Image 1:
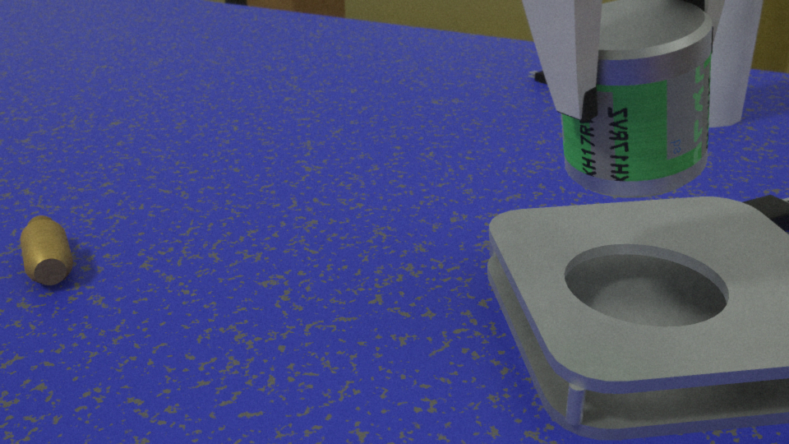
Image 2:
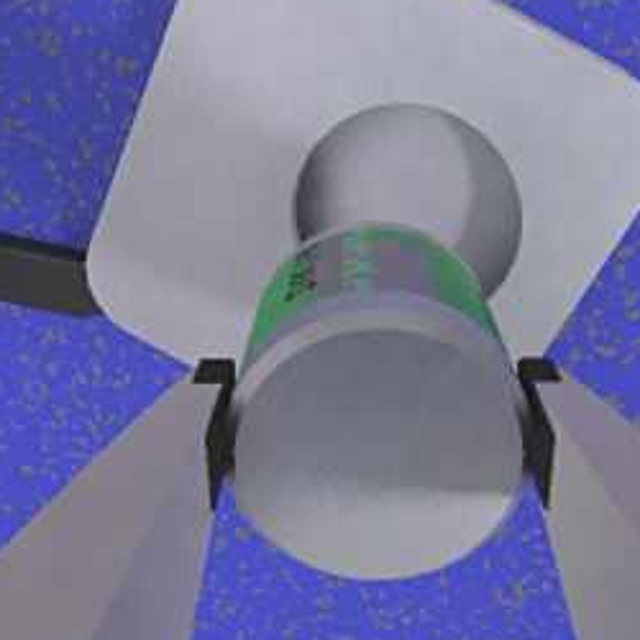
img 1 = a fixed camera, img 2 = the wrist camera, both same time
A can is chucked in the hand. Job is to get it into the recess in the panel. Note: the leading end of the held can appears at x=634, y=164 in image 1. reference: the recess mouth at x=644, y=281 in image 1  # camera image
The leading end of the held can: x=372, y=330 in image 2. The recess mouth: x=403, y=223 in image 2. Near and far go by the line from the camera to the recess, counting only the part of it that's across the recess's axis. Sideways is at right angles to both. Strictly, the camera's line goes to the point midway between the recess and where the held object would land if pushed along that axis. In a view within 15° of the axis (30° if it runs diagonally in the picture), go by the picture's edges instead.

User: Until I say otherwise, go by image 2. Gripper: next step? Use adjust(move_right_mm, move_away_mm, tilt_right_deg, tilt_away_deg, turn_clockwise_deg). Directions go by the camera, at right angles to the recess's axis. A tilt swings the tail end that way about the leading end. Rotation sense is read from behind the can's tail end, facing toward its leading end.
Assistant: adjust(-4.9, -9.3, -11, 5, 0)
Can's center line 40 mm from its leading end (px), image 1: x=631, y=51
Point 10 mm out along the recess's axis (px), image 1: x=648, y=256
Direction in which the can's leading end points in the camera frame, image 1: [0.19, 0.82, 0.54]
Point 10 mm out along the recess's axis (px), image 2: x=396, y=235
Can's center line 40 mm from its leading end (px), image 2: x=377, y=430
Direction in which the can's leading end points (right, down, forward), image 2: [0.00, -0.38, 0.92]
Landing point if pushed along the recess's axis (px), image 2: x=404, y=266
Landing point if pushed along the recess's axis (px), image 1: x=620, y=269
